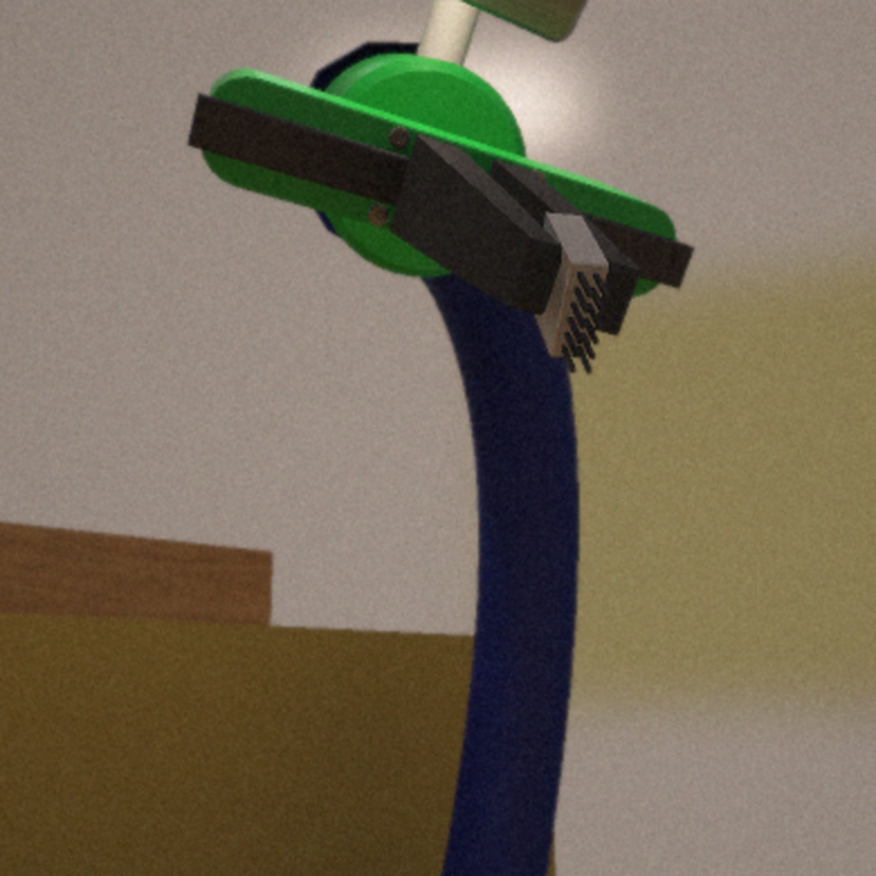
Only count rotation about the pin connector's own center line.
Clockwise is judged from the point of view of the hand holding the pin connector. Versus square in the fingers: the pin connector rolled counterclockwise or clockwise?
Clockwise
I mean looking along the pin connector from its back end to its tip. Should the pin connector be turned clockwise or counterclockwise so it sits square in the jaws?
Counterclockwise
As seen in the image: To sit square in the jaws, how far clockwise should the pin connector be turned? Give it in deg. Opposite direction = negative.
12
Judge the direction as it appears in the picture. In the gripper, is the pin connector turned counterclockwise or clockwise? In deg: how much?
12 deg counterclockwise
